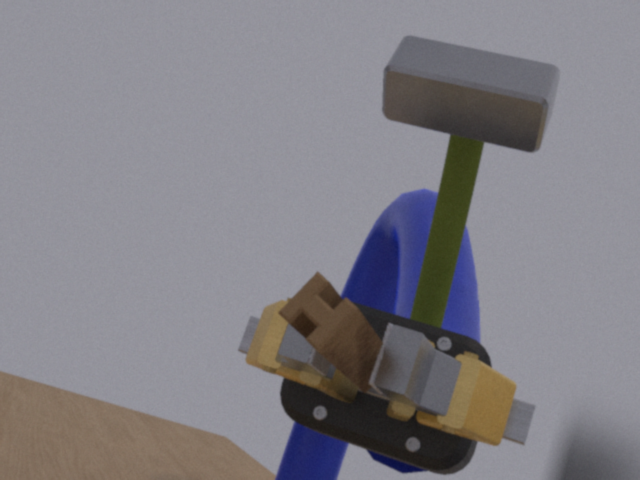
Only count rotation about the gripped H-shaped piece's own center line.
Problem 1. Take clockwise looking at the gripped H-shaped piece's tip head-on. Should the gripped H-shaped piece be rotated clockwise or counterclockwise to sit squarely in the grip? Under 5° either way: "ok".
counterclockwise
